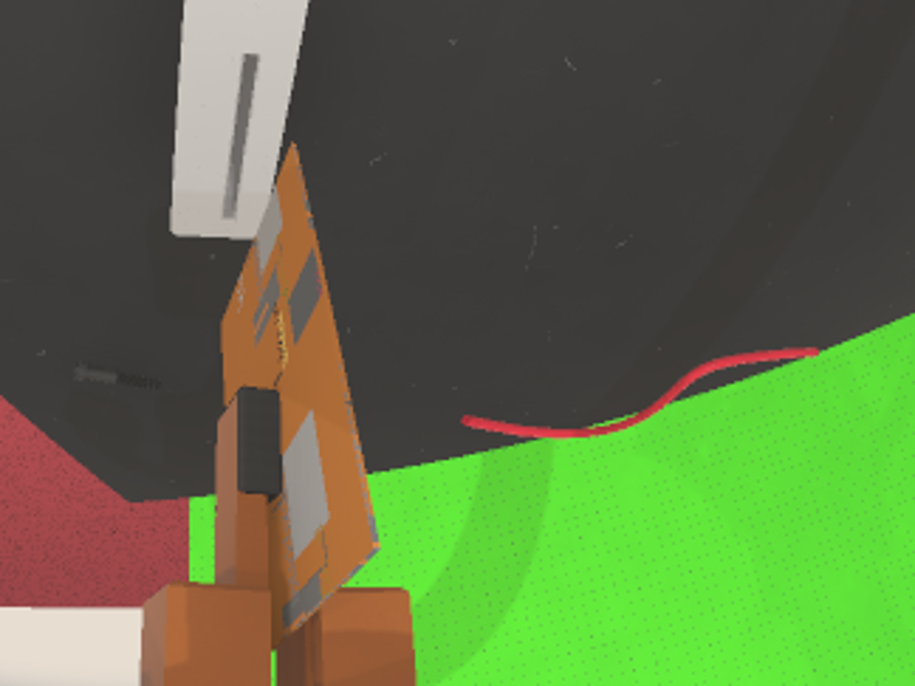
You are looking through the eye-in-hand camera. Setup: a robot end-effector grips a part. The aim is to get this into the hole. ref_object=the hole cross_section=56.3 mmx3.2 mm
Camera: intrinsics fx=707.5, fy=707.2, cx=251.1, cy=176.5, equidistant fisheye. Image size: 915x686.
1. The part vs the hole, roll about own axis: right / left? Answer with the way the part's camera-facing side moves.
right
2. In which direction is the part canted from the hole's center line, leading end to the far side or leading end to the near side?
far side
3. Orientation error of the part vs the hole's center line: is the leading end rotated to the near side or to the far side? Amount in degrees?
far side, 10°
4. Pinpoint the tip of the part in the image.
[254, 242]
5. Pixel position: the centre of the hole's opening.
[238, 146]
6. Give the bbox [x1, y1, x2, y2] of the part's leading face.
[222, 147, 293, 320]
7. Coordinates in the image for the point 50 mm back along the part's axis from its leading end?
[275, 429]
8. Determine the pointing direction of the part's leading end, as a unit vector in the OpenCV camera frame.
[-0.07, -0.57, 0.82]
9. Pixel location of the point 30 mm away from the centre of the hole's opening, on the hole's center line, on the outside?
[242, 238]
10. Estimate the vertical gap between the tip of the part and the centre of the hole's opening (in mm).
31 mm
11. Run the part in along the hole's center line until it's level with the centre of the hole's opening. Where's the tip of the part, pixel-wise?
[249, 147]
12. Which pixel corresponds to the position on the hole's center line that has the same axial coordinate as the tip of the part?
[242, 242]
